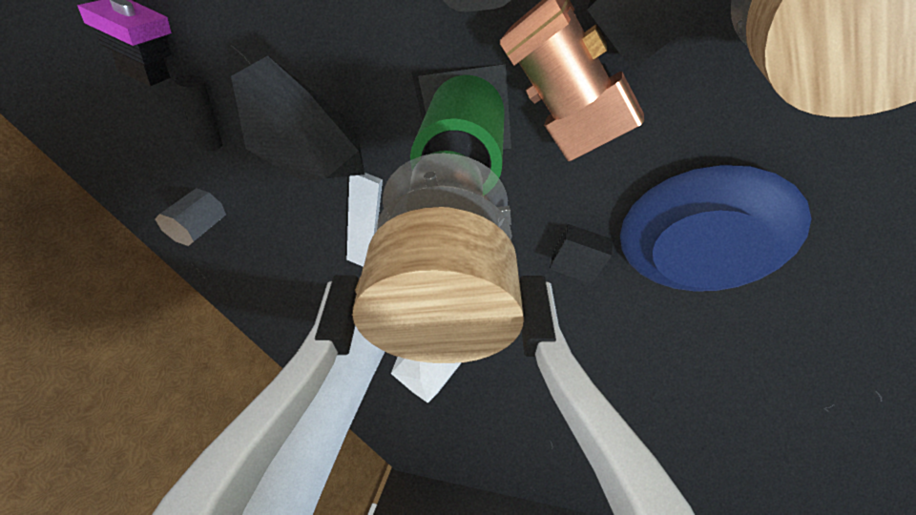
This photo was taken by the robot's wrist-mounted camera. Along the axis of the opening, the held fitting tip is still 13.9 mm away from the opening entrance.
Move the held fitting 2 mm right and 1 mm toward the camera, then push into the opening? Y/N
No. Tilt the held fitting's back end 6° left and 4° toward the camera, pivoting on its tip. Then make that move, and guide it straight in.
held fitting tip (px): [446, 180]
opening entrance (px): [455, 164]
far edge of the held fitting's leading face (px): [440, 205]
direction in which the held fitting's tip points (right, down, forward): [0.02, -0.74, 0.67]
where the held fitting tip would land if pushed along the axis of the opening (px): [450, 164]
